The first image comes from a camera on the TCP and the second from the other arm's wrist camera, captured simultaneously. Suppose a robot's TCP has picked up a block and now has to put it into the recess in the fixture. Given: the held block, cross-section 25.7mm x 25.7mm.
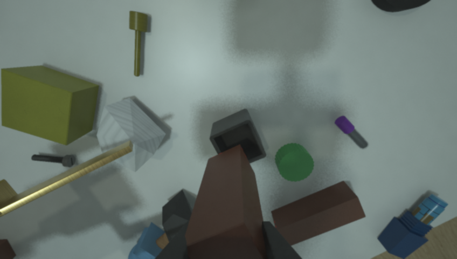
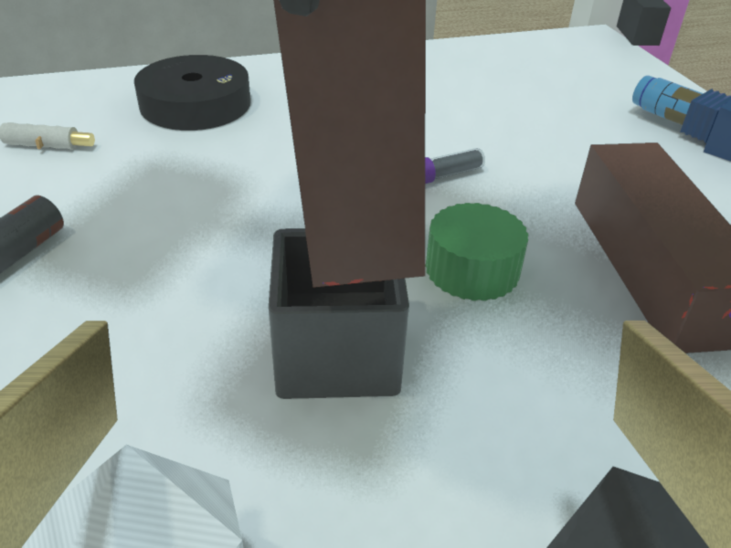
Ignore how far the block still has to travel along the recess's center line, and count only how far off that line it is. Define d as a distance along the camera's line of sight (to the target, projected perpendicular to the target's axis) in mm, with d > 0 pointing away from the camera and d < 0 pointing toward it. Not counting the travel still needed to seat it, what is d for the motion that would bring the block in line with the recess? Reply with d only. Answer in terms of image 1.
-9.1
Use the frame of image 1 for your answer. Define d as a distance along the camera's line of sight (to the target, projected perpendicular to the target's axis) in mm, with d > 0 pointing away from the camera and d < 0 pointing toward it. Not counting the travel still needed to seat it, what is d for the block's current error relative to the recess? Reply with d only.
9.1
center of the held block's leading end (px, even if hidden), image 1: (231, 165)
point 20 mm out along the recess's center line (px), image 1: (239, 159)
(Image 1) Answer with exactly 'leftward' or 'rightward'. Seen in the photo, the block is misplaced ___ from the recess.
leftward
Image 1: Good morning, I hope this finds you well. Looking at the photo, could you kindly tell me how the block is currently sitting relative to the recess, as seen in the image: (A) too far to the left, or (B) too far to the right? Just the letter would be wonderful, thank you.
A
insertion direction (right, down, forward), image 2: [-0.03, 0.77, 0.64]
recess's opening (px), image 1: (238, 147)
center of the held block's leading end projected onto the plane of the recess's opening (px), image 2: (363, 287)
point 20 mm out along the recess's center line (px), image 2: (337, 203)
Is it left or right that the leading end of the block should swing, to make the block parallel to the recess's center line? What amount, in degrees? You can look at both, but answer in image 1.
2° left
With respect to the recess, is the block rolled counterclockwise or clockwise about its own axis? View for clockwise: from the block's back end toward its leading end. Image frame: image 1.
counterclockwise
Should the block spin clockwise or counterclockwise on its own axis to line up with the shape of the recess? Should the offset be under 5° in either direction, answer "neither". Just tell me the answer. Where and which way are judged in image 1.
neither
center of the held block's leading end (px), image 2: (364, 248)
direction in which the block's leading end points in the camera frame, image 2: [0.05, 0.76, 0.64]
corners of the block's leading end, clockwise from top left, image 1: (209, 158), (239, 144), (254, 173), (224, 185)
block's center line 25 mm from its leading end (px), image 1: (231, 183)
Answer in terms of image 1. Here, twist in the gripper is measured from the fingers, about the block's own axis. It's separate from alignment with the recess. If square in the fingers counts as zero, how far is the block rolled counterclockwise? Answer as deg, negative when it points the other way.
27
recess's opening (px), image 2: (337, 266)
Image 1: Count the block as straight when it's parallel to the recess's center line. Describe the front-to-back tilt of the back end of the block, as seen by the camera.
Leaning toward the camera
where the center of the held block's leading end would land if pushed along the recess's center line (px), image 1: (231, 157)
